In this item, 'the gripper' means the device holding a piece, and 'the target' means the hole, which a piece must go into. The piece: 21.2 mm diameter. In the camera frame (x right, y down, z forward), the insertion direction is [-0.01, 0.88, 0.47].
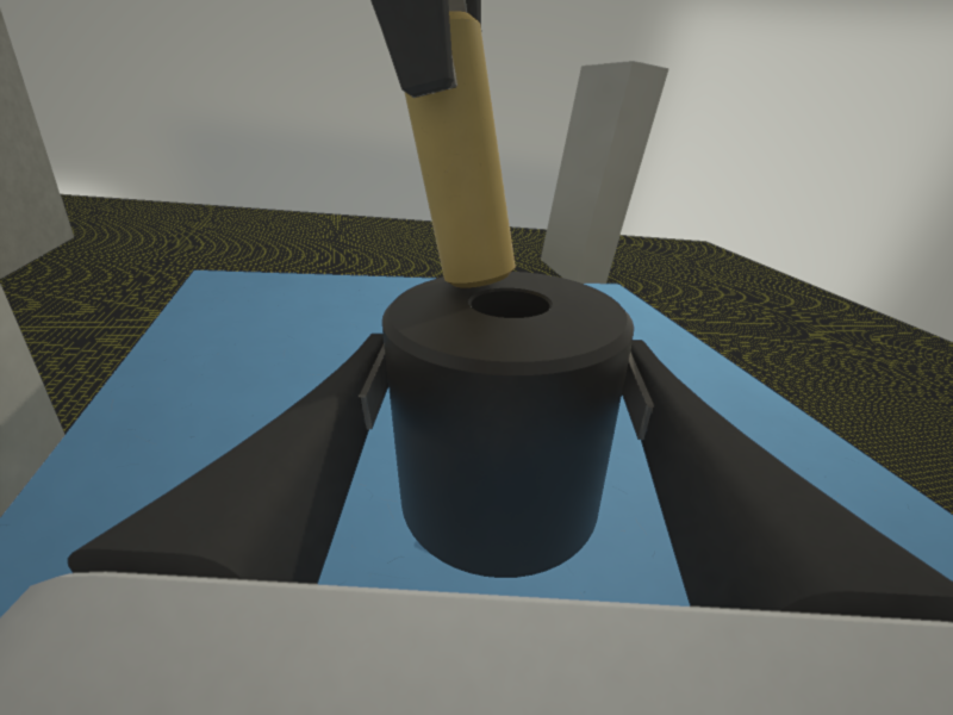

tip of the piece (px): (480, 278)
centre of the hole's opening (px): (510, 301)
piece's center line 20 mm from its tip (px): (468, 208)
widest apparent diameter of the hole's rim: 79 px
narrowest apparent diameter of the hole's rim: 28 px
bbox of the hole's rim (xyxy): [471, 288, 549, 317]
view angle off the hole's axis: 69°
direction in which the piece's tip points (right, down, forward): [0.18, 0.89, 0.41]
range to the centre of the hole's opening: 12.0 cm
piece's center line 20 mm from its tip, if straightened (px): (481, 208)
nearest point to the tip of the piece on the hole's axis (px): (510, 293)
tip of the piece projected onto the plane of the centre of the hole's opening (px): (480, 286)
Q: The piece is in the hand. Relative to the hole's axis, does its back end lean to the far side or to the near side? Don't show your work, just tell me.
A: far side
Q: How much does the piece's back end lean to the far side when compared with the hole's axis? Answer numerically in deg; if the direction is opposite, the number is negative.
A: 3
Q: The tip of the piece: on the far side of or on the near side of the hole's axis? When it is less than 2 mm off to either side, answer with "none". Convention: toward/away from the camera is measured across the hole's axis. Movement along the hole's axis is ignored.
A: far side
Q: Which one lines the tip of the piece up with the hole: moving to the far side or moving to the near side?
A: near side
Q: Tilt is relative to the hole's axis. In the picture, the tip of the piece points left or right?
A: right
